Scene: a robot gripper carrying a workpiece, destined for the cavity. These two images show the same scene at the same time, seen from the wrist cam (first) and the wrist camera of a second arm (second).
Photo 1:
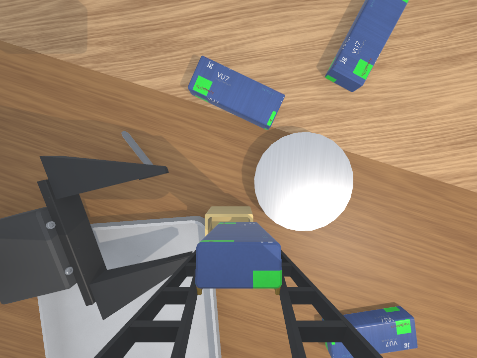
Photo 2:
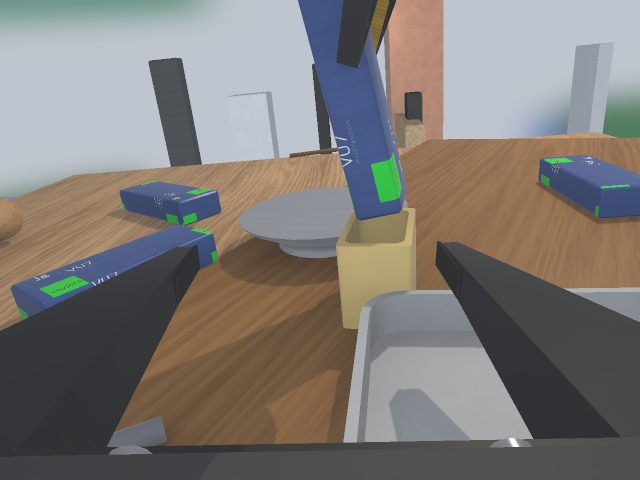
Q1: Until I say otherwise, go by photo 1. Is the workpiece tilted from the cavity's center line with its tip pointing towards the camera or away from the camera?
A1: away
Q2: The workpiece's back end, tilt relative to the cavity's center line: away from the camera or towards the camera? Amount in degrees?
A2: towards, 11°
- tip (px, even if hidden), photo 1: (238, 232)
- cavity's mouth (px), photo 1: (228, 228)
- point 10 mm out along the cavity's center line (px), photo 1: (228, 233)
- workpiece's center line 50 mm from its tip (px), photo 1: (238, 247)
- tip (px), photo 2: (383, 204)
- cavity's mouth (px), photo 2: (378, 225)
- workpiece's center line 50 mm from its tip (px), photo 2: (346, 55)
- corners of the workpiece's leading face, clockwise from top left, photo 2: (369, 197), (404, 189), (399, 212), (359, 221)
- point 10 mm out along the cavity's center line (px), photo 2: (377, 196)
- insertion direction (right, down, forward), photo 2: [0.09, 0.93, 0.36]
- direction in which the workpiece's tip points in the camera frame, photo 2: [0.27, 0.91, 0.30]
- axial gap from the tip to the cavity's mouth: 5 mm
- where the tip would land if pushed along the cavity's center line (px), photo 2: (384, 218)
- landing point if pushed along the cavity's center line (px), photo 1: (238, 229)
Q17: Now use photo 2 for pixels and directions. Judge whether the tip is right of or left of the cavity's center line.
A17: right
